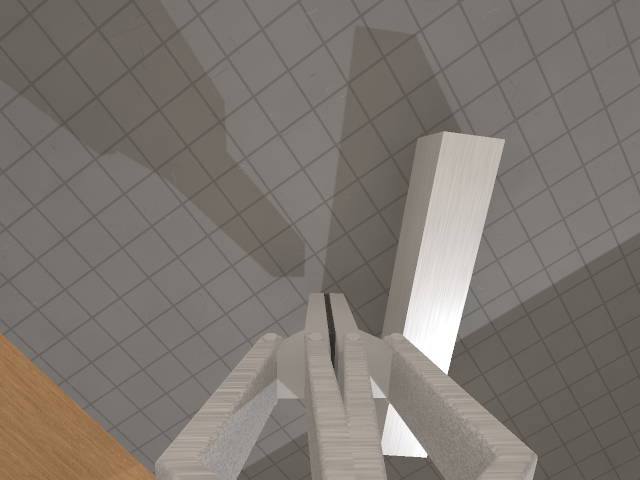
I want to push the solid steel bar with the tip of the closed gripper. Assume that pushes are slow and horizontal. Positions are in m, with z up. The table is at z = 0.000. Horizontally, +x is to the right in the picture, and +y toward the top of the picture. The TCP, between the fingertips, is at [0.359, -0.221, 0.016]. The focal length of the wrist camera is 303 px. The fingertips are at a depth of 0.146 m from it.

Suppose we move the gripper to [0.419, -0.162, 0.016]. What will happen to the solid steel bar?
It slides, and turns clockwise by about 15° (seen from above).

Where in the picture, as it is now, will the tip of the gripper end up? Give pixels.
[460, 186]

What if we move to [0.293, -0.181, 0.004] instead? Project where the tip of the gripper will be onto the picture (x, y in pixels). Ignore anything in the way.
[186, 225]

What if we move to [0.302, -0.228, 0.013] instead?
[209, 322]

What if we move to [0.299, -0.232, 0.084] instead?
[112, 471]

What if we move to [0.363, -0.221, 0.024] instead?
[334, 318]
